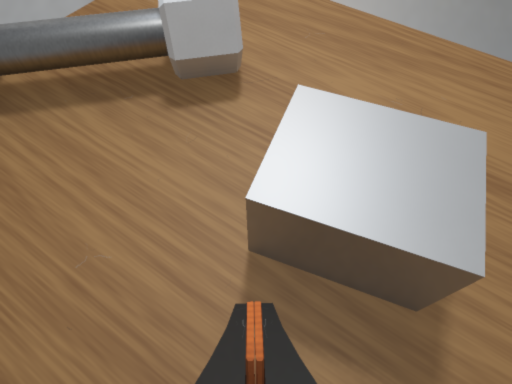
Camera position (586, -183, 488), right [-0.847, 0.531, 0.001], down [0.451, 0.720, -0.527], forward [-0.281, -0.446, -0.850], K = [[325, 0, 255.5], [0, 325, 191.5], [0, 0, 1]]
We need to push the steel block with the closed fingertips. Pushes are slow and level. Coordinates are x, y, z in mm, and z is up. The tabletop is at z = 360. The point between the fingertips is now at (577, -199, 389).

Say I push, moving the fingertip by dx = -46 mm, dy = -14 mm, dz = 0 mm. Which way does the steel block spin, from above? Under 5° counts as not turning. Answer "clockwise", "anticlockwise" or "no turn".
no turn

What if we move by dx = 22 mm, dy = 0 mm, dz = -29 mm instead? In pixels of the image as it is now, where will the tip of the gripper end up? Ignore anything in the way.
(199, 369)

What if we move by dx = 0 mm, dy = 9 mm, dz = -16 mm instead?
(268, 351)

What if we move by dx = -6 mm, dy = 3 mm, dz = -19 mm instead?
(273, 325)
